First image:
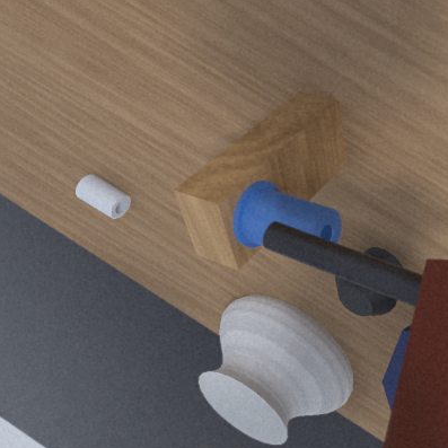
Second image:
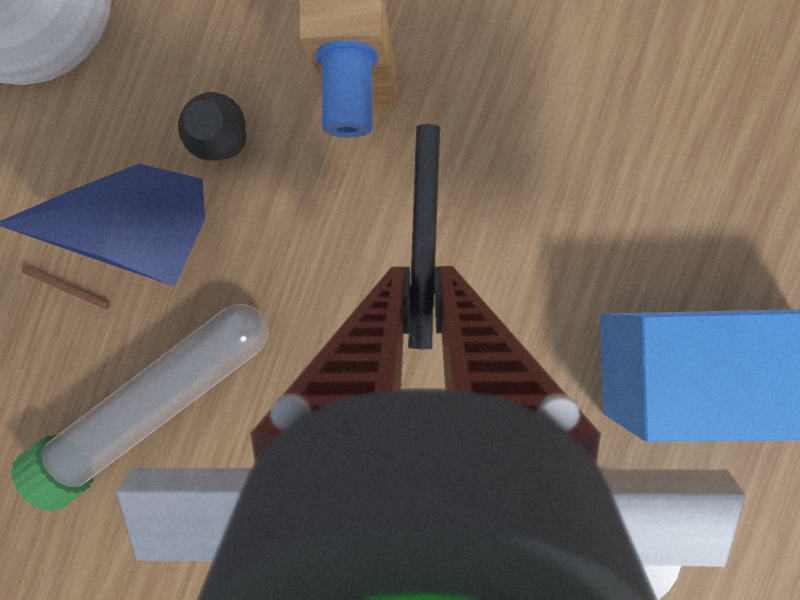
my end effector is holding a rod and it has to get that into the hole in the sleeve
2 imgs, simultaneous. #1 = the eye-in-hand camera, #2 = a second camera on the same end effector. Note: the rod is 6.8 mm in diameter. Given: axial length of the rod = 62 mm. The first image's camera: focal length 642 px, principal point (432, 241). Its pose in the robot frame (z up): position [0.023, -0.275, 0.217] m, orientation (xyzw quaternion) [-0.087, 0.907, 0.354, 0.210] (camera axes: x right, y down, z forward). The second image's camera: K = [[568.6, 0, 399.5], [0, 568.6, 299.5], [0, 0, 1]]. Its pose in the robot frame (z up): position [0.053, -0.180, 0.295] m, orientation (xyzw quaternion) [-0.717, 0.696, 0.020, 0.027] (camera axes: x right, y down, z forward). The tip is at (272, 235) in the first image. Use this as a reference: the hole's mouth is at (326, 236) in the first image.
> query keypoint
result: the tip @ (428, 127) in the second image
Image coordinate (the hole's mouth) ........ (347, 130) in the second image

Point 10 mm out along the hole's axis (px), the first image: (355, 246)
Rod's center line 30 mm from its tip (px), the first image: (386, 278)
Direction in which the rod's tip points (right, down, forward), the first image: [-0.90, -0.31, 0.31]
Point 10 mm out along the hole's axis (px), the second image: (347, 160)
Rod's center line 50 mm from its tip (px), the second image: (421, 304)
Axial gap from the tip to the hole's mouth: 9.2 mm
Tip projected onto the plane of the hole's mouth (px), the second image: (427, 95)
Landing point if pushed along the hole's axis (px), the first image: (240, 224)
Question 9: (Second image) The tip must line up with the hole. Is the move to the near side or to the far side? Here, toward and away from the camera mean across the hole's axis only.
Far side
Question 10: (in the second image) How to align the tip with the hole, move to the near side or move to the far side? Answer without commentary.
Far side
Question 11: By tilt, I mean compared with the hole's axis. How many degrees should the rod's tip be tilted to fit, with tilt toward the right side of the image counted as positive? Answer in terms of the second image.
-3°
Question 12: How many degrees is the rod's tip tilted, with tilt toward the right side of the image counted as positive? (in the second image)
3°
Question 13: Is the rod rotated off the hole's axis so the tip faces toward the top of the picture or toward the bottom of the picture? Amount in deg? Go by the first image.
Up, 2°
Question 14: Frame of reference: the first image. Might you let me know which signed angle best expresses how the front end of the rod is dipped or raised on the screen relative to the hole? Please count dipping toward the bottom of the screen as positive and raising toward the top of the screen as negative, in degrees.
-2°
